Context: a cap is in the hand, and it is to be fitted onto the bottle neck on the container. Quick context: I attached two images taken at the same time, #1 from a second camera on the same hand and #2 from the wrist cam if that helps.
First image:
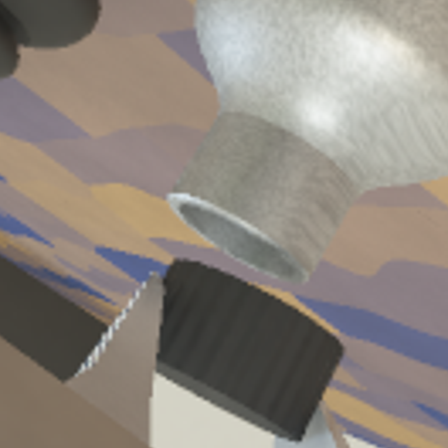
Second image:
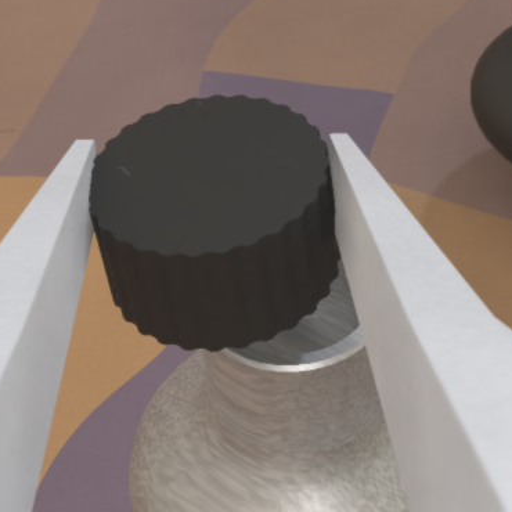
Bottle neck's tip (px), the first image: (235, 241)
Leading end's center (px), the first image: (257, 307)
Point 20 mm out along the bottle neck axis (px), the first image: (162, 362)
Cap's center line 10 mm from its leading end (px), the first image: (224, 369)
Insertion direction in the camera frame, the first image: [0.51, -0.84, 0.21]
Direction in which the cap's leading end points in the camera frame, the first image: [0.46, -0.86, 0.22]
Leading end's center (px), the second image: (224, 261)
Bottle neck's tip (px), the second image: (291, 294)
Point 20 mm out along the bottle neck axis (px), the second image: (279, 163)
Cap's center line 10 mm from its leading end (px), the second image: (211, 197)
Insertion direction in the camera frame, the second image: [0.10, 0.85, 0.51]
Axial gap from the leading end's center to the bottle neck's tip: 0.63 cm
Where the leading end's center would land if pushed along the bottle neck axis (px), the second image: (229, 300)
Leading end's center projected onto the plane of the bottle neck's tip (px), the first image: (279, 269)
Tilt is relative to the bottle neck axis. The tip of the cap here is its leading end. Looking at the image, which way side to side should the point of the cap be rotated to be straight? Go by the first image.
Right
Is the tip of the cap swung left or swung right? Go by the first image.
It's swung left.
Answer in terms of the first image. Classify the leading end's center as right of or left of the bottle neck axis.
Right
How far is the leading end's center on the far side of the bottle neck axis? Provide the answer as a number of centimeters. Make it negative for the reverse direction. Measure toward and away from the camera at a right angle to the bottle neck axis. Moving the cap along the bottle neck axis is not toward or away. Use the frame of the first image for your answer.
0.13
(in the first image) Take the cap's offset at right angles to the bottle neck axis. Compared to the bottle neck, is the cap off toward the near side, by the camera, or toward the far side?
Toward the far side, 1.3 mm.
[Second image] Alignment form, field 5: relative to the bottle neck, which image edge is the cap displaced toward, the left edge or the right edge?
Left edge
